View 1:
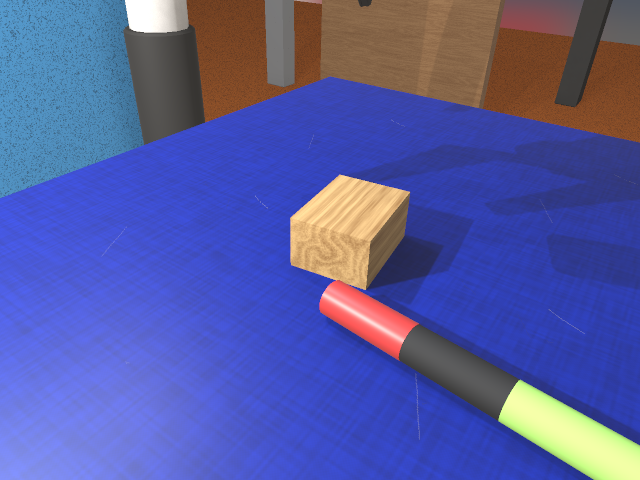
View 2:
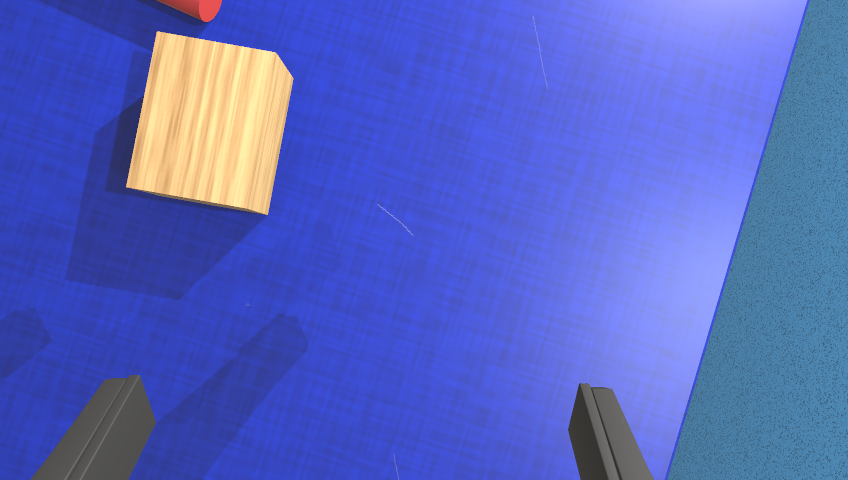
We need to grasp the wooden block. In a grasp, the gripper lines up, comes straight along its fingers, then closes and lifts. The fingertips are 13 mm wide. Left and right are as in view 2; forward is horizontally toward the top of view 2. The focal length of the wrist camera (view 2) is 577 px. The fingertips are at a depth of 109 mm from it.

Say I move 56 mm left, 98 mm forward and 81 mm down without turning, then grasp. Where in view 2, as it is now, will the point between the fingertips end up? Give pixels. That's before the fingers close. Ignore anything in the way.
(218, 48)

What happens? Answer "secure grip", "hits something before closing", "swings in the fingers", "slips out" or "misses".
secure grip
